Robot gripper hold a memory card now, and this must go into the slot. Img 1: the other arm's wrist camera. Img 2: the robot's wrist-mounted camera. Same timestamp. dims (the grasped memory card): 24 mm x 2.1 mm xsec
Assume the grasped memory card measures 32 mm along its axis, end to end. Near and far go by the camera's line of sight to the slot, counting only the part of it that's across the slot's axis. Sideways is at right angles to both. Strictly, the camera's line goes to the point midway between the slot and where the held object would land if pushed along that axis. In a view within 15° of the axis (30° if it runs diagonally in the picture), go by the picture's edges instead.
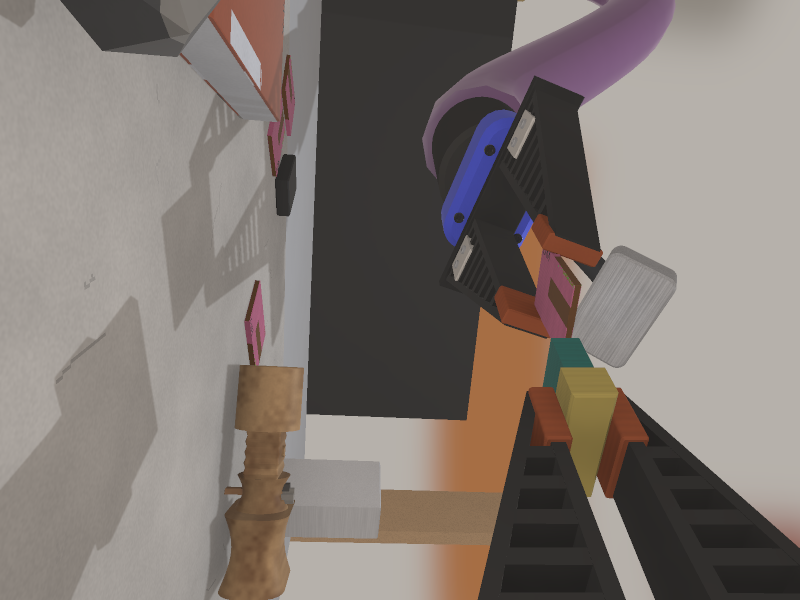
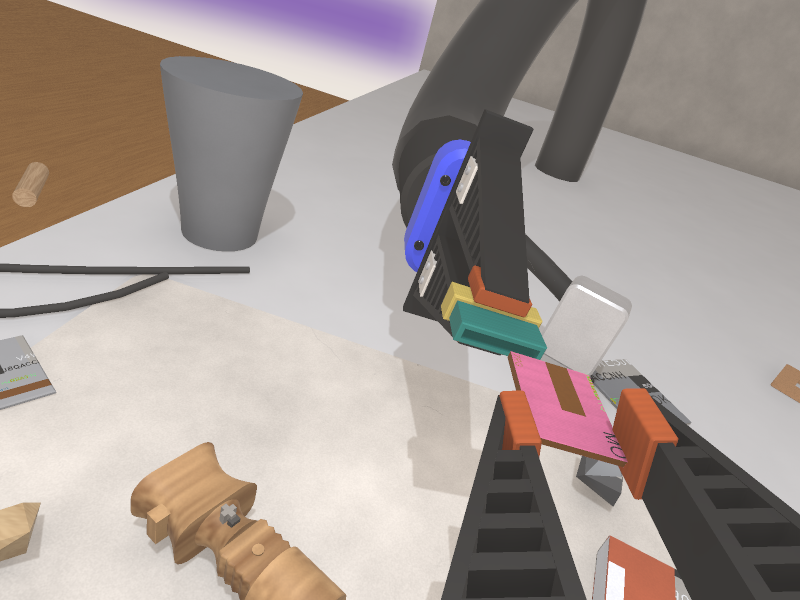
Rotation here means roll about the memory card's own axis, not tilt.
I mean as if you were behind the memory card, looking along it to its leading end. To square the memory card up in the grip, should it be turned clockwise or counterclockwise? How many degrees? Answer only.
Counterclockwise, 19.8°
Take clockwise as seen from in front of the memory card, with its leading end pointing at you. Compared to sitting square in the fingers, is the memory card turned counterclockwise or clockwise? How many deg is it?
Counterclockwise, 19.8°
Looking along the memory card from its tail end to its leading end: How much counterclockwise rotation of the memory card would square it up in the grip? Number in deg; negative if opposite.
+19.8
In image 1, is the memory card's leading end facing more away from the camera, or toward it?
Toward
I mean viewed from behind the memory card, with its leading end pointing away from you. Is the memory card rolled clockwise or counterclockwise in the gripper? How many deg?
Clockwise, 19.8°
